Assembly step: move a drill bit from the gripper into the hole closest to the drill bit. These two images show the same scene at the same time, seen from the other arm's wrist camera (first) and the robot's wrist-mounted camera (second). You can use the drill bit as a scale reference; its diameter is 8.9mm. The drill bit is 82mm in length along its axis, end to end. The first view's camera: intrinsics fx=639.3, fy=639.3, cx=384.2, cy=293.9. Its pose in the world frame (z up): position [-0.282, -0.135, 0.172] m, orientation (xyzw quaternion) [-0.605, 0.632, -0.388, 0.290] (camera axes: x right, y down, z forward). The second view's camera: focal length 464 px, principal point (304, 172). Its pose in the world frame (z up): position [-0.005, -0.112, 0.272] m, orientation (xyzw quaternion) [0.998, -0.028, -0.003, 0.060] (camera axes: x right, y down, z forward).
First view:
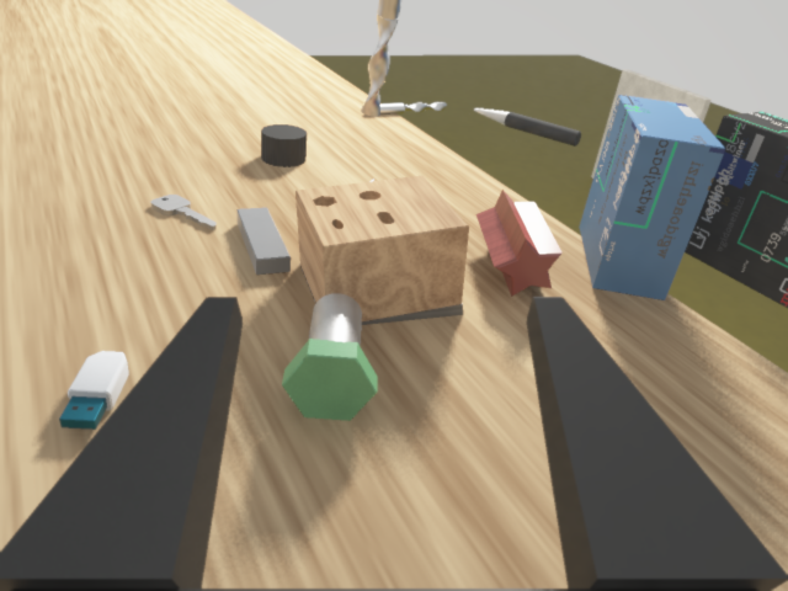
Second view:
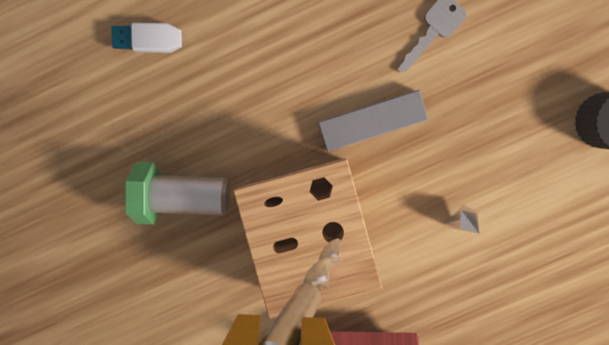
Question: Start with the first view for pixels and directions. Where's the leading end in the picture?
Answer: (370, 113)

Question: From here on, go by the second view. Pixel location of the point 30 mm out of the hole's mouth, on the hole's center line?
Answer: (335, 243)

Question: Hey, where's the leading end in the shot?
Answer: (336, 248)

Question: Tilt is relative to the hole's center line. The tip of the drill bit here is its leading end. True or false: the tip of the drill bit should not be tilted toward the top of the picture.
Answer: True

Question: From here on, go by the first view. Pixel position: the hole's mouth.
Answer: (370, 195)

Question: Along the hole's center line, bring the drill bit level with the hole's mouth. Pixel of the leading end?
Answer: (370, 195)

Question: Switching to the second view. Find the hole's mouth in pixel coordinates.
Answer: (333, 232)

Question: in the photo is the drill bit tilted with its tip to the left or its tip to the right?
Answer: right

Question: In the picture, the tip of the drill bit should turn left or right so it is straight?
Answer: left

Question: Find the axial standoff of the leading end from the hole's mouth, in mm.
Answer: 40.5 mm

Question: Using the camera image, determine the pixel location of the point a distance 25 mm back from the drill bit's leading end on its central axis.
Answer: (322, 271)

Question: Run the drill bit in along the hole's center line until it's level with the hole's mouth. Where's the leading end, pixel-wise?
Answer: (333, 232)

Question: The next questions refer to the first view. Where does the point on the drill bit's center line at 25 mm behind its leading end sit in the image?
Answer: (379, 62)

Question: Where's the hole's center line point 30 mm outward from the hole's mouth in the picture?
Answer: (370, 136)

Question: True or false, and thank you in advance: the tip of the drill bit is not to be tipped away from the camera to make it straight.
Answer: True
